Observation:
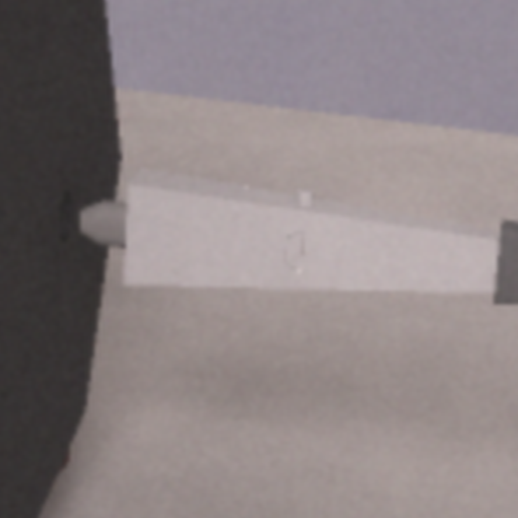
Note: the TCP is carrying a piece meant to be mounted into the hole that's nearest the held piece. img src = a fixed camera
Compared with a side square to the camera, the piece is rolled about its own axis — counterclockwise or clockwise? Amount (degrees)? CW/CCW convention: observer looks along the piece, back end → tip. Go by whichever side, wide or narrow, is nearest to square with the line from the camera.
Hard to tell from this view: probably between 11° counterclockwise and 47° counterclockwise. I'd look again from closer, or from another side.
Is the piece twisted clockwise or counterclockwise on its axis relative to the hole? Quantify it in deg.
Unclear from this view: somewhere between 31° clockwise and 5° counterclockwise. A closer look or another angle would help.
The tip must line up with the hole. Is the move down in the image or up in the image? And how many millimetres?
up, 0.3 mm
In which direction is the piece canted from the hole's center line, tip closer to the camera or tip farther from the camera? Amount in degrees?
closer, 5°
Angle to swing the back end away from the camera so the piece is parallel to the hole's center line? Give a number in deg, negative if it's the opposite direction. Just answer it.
-5
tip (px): (81, 220)
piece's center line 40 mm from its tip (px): (500, 262)
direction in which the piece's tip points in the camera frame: [-0.97, -0.10, 0.21]
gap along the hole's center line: 1.6 mm
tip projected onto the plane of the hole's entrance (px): (65, 219)
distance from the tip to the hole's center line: 0.3 mm
